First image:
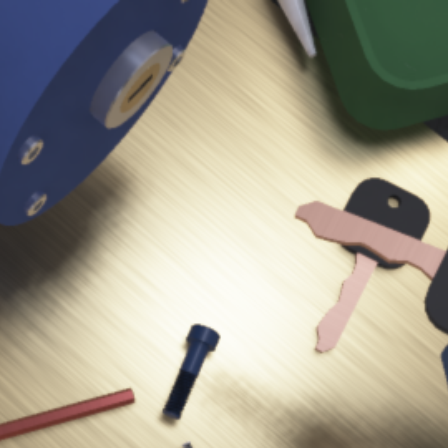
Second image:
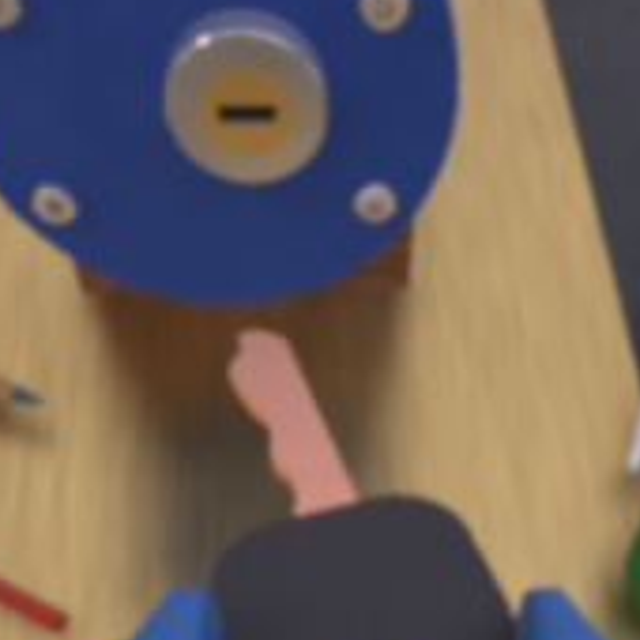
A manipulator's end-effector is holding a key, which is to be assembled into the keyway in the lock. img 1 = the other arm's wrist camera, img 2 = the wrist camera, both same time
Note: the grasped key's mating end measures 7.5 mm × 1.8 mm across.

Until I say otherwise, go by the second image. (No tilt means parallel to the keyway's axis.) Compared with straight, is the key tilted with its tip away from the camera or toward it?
It's tilted with its tip away from the camera.

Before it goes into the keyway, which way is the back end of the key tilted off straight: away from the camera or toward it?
The back end is tilted 13° toward the camera.

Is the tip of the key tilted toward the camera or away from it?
away

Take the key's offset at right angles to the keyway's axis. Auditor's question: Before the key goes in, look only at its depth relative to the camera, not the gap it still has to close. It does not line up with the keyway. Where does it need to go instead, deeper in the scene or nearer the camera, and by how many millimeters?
Deeper in the scene, 2.3 mm

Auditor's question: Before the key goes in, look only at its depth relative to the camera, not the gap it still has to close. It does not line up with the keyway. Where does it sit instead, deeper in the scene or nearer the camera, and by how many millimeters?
Nearer the camera, 2.3 mm

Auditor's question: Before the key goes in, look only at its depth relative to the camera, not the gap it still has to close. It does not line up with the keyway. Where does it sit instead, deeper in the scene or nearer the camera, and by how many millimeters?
Nearer the camera, 2.3 mm

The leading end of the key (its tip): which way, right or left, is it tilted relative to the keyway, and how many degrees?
Left, 13°

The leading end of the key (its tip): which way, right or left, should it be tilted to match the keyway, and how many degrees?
Right, 13°
